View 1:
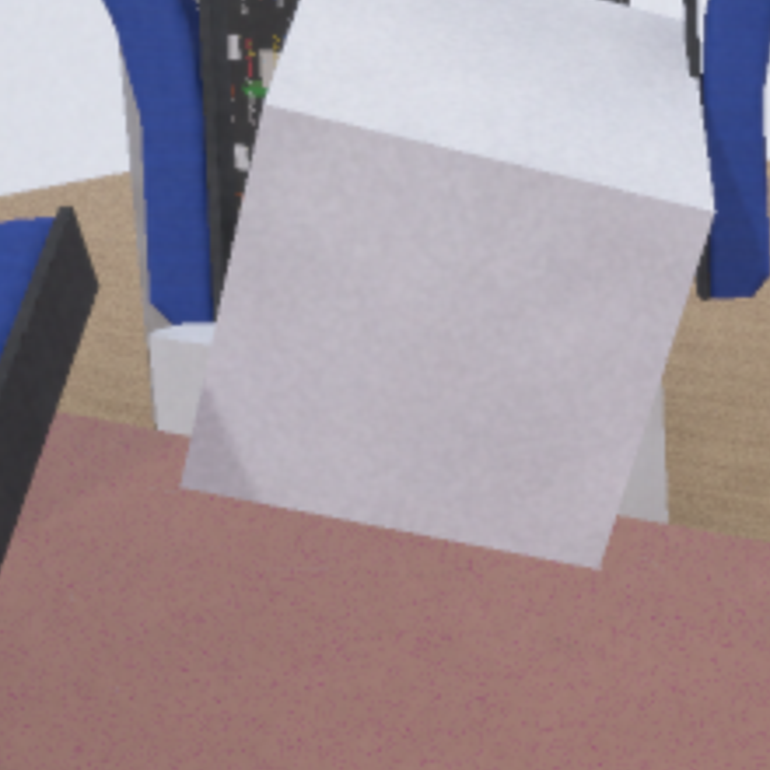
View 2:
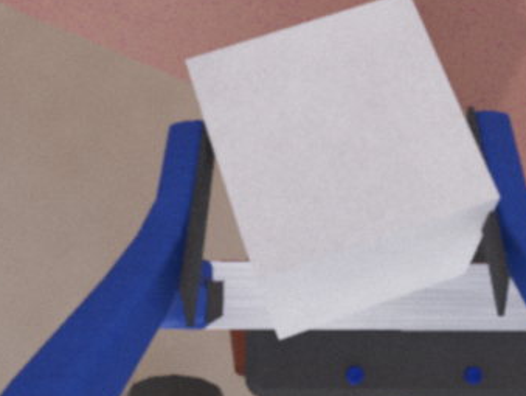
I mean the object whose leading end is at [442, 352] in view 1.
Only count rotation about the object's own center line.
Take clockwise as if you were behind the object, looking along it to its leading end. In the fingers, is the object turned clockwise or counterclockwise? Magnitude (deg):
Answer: 17.6° counterclockwise
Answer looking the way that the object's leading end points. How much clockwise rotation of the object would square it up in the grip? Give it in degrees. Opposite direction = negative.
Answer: 17.6
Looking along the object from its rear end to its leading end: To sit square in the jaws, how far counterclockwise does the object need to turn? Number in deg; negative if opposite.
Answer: -17.6
